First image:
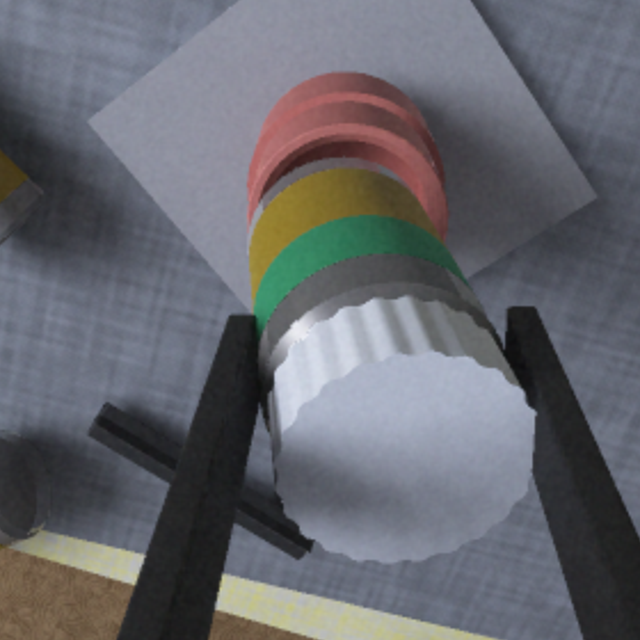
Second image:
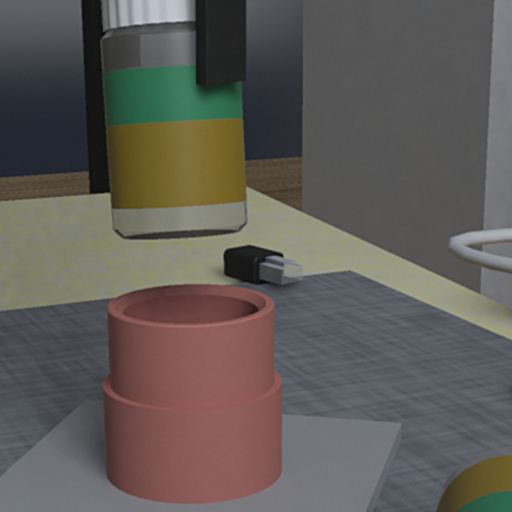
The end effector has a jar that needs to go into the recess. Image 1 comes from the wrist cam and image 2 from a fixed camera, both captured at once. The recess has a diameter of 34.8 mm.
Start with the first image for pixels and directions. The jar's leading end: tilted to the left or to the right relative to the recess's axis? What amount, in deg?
7° left

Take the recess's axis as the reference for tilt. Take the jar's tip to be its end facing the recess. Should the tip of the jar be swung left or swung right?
It should be swung right.

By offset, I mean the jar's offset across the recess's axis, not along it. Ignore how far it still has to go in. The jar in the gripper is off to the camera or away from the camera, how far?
To the camera, 5 mm.

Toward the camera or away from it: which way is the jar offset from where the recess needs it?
Toward

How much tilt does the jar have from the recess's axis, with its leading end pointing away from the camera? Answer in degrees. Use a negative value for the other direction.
-4

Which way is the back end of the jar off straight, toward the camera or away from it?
Away from the camera, by 4°.

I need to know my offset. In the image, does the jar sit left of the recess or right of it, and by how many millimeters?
Left of it, 2 mm

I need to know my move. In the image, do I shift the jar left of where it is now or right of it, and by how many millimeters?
Right of it, 2 mm
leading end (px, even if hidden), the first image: (336, 237)
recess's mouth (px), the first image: (347, 222)
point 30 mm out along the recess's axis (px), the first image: (351, 284)
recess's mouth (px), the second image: (190, 303)
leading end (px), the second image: (180, 234)
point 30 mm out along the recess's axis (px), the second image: (187, 186)
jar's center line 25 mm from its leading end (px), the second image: (174, 131)
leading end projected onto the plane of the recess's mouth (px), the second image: (182, 308)
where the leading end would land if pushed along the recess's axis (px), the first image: (335, 202)

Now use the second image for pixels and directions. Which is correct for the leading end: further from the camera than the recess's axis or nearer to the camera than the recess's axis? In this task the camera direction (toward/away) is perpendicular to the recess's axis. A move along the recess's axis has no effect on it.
nearer
